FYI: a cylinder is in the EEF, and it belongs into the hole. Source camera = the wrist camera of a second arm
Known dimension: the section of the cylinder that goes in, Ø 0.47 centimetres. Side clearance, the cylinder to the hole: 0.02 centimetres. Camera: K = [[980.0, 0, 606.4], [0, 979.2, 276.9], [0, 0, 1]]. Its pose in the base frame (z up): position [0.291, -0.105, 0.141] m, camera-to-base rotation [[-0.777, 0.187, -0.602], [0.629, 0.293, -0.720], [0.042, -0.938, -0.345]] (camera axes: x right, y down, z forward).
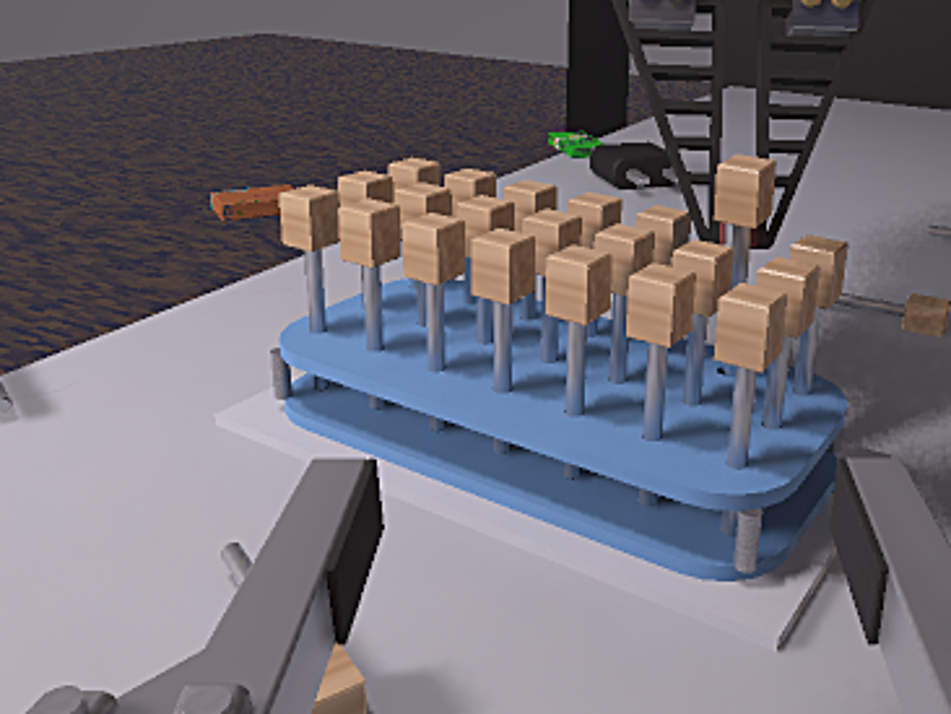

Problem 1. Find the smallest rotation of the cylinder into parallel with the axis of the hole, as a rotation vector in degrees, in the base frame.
[2, -4, 0]
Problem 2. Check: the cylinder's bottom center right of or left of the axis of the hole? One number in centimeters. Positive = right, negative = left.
+0.16
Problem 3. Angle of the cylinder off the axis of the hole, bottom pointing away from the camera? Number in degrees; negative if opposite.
+4
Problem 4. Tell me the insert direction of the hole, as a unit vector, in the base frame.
[0.00, 0.00, -1.00]
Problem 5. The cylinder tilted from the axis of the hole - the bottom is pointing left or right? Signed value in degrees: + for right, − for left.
+1
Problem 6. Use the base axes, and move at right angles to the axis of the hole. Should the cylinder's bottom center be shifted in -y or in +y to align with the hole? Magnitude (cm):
0.17 cm -y
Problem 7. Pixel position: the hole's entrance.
(725, 371)
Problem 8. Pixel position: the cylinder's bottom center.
(731, 372)
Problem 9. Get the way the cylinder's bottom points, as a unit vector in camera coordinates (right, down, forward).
[-0.01, 0.91, 0.41]
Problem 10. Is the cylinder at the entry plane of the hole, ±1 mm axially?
Yes
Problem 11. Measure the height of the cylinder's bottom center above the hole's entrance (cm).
0.03
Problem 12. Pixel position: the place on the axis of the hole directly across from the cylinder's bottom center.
(725, 370)
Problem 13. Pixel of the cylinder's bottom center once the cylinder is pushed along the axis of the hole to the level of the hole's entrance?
(731, 372)
